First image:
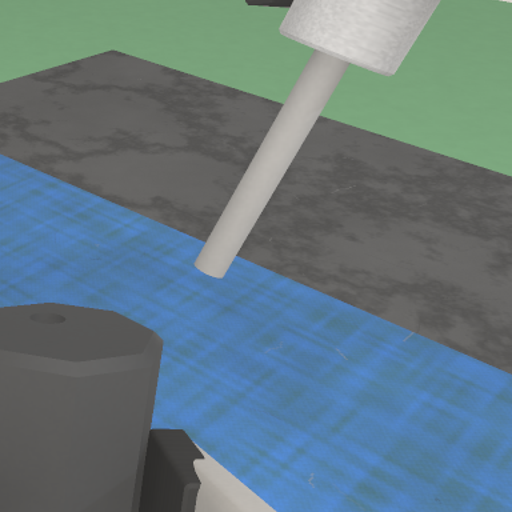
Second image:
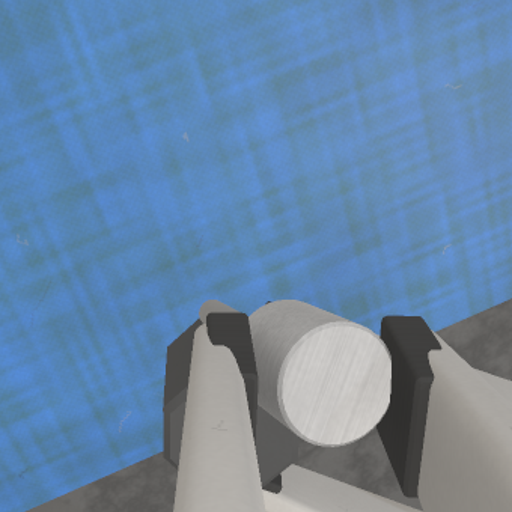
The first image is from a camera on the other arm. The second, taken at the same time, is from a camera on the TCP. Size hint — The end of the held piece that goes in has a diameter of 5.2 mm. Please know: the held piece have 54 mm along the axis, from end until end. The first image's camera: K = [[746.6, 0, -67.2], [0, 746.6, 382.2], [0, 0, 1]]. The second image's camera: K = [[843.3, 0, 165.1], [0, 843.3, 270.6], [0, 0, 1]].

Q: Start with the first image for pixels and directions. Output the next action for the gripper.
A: Tilt the held piece's tail end 19 deg to the left and 7 deg away from the viewer, pivoting on its tip. Shift the held piece 24.3 mm to the left and 17.4 mm toward the viewer. Then guide it straight in.
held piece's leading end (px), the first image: (208, 269)
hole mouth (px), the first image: (47, 318)
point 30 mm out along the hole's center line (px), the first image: (64, 116)
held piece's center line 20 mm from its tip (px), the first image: (274, 156)
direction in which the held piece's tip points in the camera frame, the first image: [-0.30, 0.79, 0.54]
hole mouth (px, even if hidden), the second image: (205, 434)
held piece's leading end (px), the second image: (212, 312)
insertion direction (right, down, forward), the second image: [0.03, -0.33, 0.94]
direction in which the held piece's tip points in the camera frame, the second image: [-0.25, -0.13, 0.96]
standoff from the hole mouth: 5.7 mm
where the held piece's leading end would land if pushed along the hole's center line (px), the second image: (211, 301)
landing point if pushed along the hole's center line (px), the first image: (203, 302)
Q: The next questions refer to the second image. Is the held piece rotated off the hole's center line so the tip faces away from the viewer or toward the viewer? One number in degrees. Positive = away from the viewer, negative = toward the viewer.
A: 11
